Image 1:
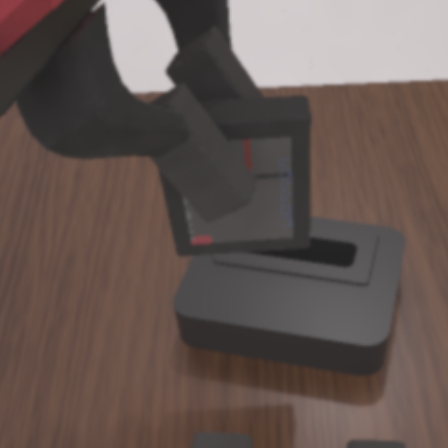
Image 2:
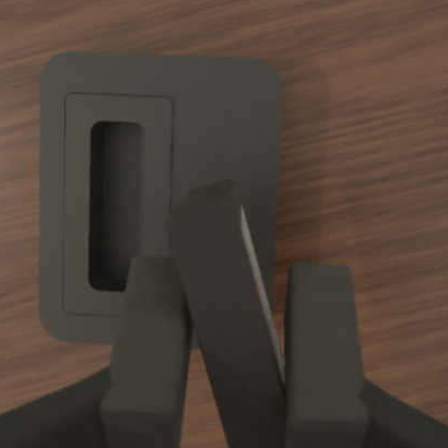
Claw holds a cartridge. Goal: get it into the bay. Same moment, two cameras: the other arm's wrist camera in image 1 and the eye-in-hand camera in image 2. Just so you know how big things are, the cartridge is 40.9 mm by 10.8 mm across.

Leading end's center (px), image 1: (243, 241)
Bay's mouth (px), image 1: (297, 247)
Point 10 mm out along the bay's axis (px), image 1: (296, 225)
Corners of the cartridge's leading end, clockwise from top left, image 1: (178, 234), (306, 226), (309, 247), (177, 256)
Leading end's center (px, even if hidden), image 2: (235, 274)
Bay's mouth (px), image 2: (116, 207)
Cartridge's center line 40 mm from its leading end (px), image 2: (233, 328)
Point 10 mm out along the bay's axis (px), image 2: (106, 212)
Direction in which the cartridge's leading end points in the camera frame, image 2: [0.00, -0.12, 0.99]
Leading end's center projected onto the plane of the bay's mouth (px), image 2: (240, 251)
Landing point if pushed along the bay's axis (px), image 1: (248, 304)

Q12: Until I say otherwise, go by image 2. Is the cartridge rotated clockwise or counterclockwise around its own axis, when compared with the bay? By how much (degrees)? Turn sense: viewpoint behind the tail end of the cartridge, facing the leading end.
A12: Counterclockwise, 17°

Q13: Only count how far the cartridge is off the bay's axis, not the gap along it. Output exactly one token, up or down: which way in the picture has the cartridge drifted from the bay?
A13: down

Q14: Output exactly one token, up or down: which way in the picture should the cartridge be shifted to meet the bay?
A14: up

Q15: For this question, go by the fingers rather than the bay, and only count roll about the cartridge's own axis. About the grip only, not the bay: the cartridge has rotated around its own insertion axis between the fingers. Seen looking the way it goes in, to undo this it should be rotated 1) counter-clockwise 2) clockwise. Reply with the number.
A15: 2

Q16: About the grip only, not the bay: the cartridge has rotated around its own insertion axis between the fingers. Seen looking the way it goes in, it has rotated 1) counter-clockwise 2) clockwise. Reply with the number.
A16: 1

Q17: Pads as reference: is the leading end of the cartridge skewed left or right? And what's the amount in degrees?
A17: 0°

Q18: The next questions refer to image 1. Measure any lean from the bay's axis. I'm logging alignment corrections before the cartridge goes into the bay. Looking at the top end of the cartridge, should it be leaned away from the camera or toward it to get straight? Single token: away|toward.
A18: away

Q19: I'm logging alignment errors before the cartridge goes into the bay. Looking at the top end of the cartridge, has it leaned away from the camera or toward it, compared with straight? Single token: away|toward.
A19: toward

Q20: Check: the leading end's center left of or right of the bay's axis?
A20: Left
